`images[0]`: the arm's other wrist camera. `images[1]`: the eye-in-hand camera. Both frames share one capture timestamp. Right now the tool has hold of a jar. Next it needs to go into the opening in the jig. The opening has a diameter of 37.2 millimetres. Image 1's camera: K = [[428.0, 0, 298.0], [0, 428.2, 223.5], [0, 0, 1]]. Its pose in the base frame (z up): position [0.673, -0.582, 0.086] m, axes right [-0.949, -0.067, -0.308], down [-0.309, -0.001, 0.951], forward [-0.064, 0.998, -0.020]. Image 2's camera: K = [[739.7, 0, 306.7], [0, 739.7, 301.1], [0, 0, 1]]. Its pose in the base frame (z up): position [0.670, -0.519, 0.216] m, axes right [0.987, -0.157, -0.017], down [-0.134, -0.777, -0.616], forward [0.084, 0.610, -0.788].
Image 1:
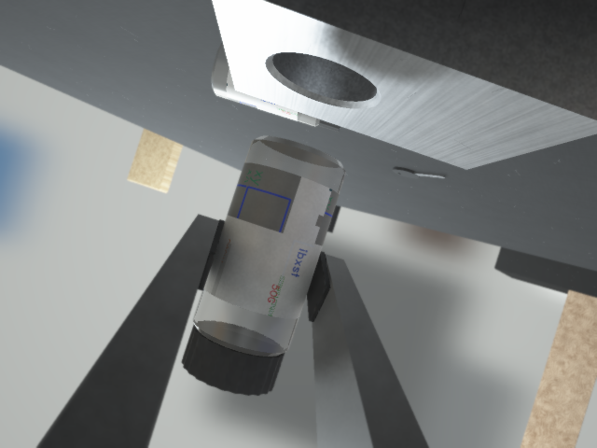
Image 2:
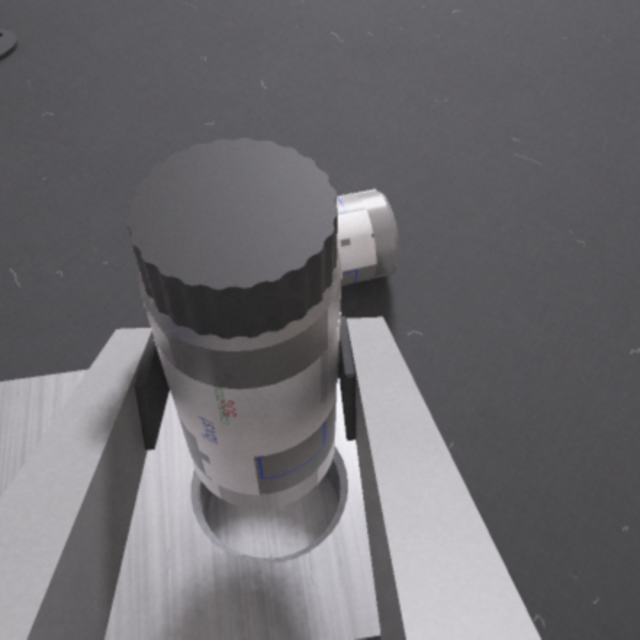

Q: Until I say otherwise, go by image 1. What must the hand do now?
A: It's lined up and straight, so guide it straight in.
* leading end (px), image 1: [300, 152]
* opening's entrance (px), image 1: [322, 83]
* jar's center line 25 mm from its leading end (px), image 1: [277, 223]
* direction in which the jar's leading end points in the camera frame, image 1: [0.31, -0.95, 0.03]
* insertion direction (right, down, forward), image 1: [0.31, -0.95, 0.02]
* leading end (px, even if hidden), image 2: [263, 443]
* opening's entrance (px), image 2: [269, 484]
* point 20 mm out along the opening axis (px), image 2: [264, 449]
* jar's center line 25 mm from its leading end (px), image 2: [256, 387]
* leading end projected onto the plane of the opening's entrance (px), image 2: [269, 488]
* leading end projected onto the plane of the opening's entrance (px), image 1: [323, 82]
